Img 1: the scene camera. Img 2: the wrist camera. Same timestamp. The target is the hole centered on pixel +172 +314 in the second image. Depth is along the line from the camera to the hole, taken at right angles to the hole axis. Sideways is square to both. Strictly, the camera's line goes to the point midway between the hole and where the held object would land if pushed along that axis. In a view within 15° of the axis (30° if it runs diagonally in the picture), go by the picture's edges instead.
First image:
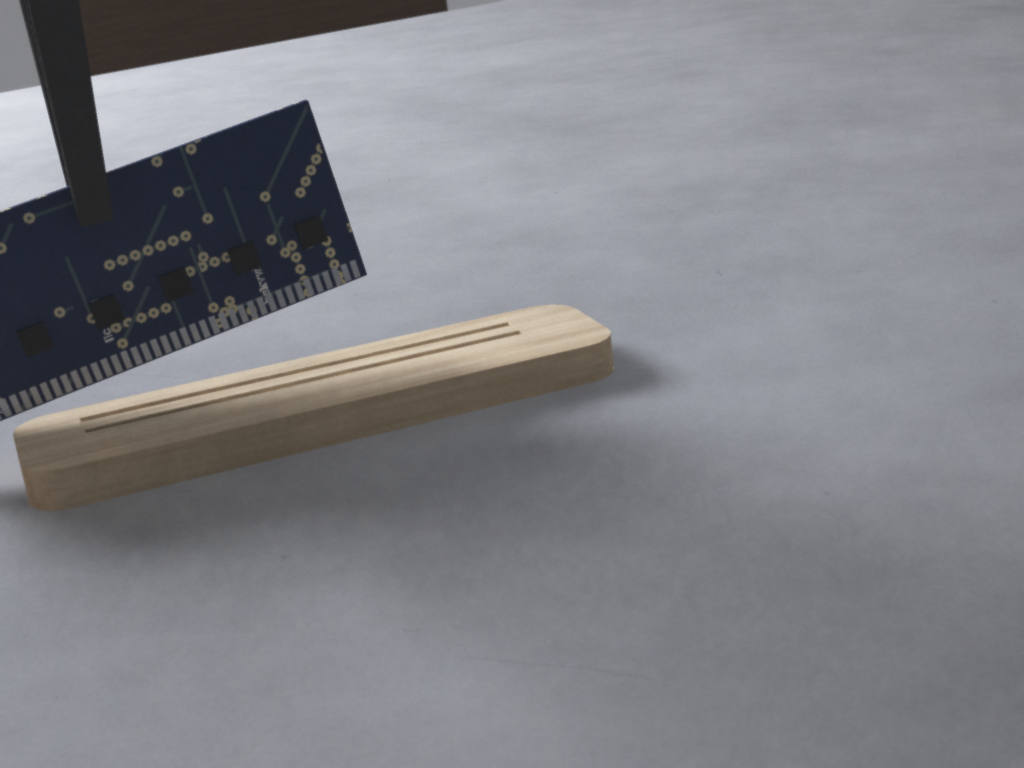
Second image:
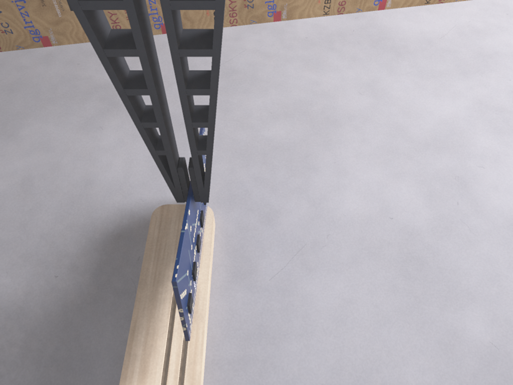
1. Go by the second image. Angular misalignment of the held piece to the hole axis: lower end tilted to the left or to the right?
Left

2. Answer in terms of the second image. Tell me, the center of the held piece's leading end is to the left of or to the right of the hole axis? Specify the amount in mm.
Right, 19.5 mm

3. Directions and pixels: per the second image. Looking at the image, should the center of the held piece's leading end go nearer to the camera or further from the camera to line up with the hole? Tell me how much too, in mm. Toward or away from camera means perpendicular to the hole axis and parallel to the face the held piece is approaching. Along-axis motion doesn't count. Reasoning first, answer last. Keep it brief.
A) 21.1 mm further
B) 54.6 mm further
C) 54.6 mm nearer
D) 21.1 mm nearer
The second image: lower end at [200, 248], hole at [172, 314]
The first image: lower end at [160, 356], hole at [312, 379]
Let g be the gap along the axis, d the offset away from the second image's camera, and s the offset to the right in the second image
s ≈ 19.5 mm
In the second image it looks 20.1 mm out along the axis: 0.4 g + 0.91 d - 0.12 s = 20.1
In the first image it looks 9.0 mm out along the axis: 0.94 g - 0.18 d + 0.27 s = 9.0
Solving: g = 8.0 mm, d = 21.1 mm
Final answer: D

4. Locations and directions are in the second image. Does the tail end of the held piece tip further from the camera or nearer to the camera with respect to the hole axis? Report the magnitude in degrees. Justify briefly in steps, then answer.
If it were straight, the held piece would be seen about 31° from end-on
It's seen about 40° from end-on
Its tail end leans 40 - 31 = 9° further from the camera, so its lower end points nearer to the camera
Final answer: Further, 9°
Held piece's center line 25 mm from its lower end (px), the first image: [112, 238]
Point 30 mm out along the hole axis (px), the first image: [288, 230]
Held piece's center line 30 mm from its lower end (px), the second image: [193, 199]
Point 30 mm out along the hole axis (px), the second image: [158, 283]
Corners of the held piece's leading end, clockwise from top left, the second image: [207, 186], [210, 186], [190, 336], [186, 336]
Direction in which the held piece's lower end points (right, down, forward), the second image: [0.00, 0.74, 0.67]
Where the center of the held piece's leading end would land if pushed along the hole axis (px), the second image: [202, 257]
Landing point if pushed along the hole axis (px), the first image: [167, 394]

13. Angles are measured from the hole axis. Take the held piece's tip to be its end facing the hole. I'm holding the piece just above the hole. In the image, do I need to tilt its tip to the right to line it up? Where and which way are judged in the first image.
No
